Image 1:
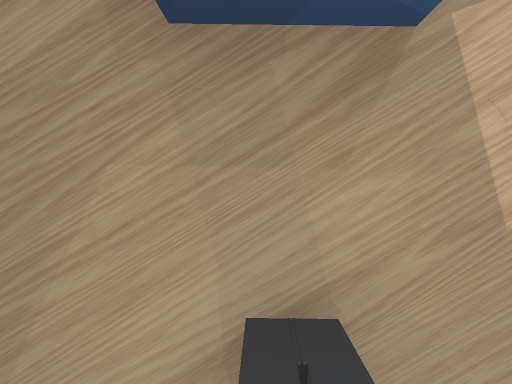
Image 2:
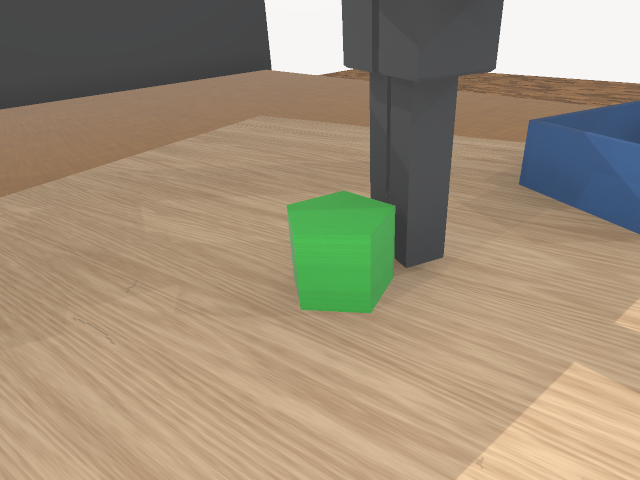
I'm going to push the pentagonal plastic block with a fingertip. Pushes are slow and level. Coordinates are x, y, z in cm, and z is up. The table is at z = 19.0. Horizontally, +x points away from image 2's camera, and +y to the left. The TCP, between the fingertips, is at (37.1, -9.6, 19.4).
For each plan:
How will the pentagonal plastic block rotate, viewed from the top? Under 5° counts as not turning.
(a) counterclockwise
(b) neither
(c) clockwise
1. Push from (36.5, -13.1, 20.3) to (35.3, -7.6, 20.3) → b
